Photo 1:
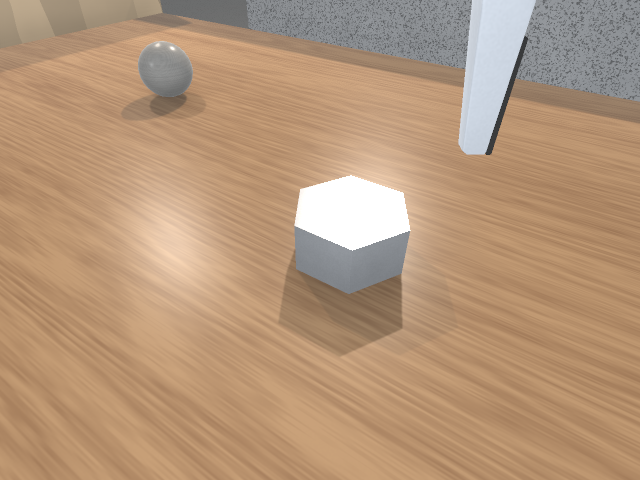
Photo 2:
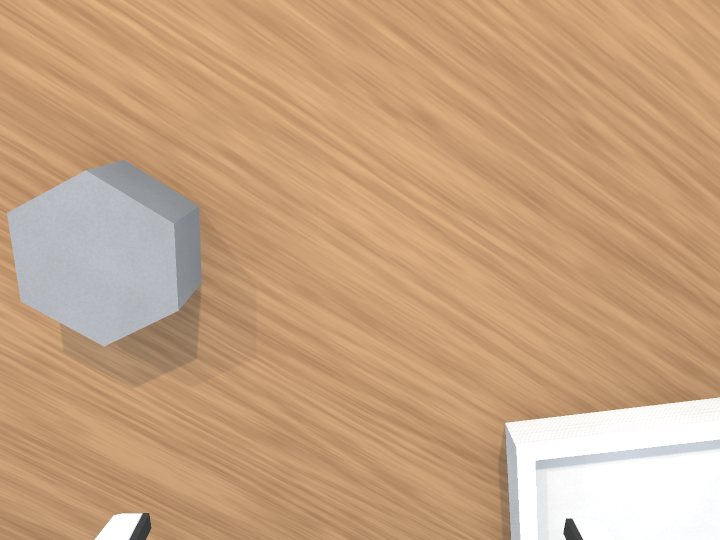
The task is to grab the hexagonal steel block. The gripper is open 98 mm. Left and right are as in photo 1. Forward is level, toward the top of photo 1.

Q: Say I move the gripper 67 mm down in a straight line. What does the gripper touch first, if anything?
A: Nothing
